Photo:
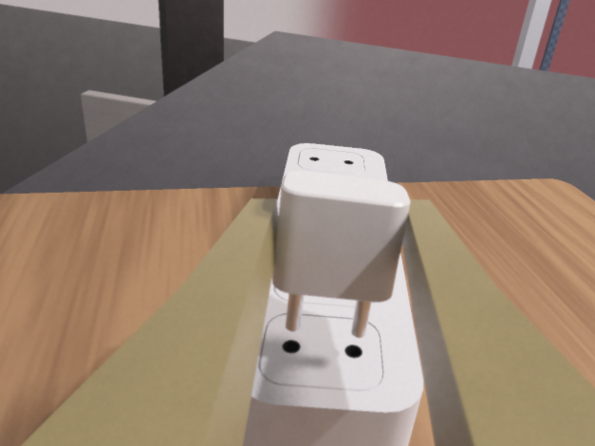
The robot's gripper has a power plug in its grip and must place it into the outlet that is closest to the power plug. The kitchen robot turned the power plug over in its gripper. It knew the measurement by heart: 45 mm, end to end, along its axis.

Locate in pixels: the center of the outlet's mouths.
(322, 348)
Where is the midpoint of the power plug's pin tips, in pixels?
(325, 331)
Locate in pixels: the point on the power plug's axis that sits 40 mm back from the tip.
(343, 202)
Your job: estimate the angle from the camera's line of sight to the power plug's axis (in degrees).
55°
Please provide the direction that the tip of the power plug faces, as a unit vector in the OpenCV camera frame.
[-0.14, 0.93, 0.33]
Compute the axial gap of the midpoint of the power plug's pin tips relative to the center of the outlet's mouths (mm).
11 mm
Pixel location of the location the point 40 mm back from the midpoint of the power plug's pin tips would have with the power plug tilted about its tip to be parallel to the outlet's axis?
(340, 211)
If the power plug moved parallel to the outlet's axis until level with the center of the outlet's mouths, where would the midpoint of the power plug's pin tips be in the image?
(322, 358)
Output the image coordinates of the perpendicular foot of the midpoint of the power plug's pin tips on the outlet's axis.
(325, 322)
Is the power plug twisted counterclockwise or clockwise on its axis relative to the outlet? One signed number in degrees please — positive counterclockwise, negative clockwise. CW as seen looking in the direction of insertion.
0
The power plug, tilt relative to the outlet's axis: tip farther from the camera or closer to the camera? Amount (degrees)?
Closer, 8°
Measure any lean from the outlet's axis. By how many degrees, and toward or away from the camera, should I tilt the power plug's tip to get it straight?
8 degrees, away from the camera.
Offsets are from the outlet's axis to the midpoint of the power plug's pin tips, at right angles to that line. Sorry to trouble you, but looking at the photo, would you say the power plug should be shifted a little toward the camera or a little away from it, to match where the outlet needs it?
away
